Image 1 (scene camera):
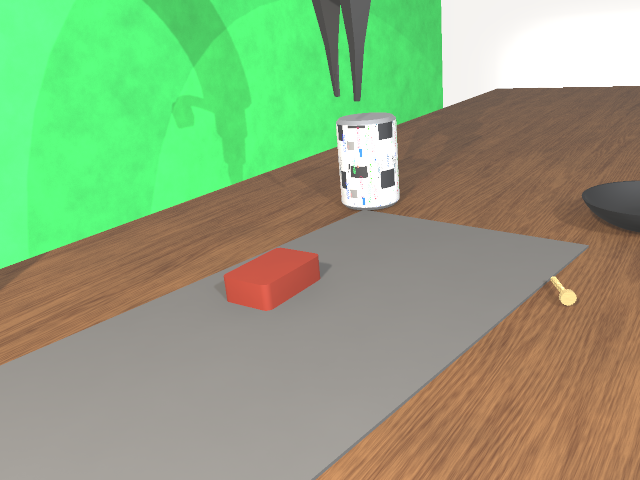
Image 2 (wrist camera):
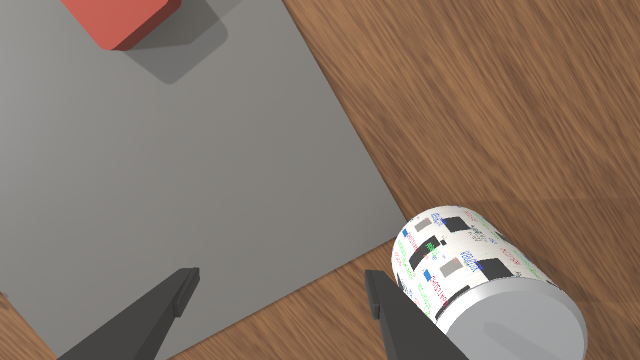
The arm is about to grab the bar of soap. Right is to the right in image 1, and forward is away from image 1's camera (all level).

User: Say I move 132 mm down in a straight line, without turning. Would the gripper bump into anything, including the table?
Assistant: No
